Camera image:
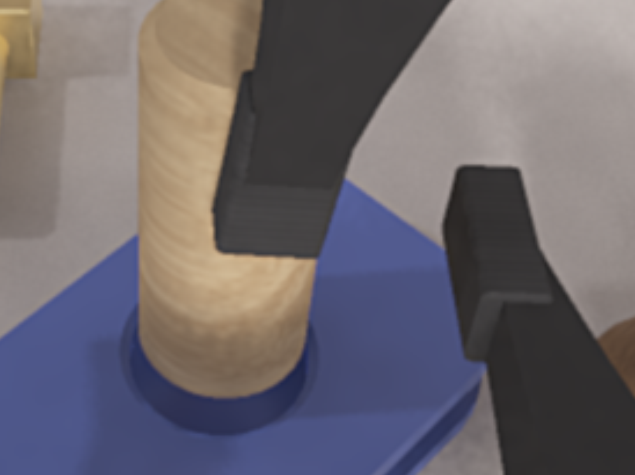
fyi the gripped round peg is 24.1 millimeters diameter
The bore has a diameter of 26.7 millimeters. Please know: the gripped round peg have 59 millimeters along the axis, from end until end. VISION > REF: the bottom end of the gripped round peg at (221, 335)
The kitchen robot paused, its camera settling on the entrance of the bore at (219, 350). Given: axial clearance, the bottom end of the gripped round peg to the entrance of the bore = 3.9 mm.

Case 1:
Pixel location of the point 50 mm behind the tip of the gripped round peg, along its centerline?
(239, 86)
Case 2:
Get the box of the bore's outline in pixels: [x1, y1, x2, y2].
[129, 277, 309, 430]
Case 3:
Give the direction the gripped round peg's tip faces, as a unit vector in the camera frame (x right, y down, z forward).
[0.00, 0.69, 0.72]
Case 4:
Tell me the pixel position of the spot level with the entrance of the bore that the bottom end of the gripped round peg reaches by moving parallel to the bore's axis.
(220, 349)
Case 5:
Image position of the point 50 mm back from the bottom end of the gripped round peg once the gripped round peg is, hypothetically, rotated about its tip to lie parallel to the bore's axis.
(240, 101)
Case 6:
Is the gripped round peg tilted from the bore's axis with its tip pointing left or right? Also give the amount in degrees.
0°
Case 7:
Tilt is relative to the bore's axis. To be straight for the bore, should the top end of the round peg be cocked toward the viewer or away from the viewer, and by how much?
Toward the viewer, 3°
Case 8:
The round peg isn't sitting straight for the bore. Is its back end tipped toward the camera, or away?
Away
